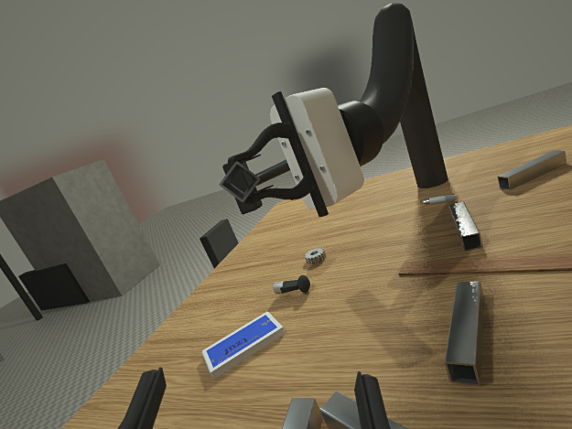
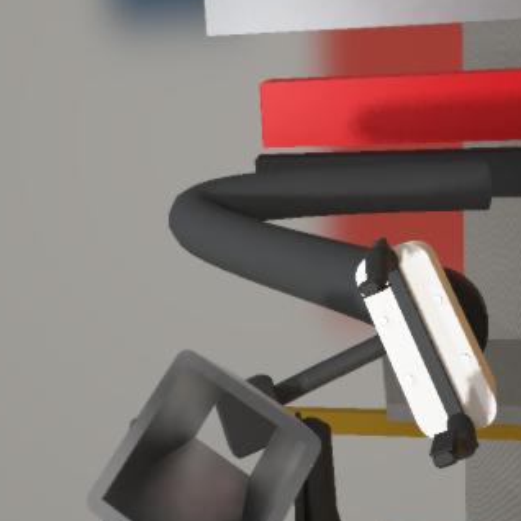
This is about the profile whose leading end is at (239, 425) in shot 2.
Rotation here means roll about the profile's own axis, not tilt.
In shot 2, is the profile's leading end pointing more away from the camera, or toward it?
Away

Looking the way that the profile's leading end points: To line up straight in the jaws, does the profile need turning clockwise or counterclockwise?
Counterclockwise

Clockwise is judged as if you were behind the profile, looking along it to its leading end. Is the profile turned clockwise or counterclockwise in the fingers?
Clockwise
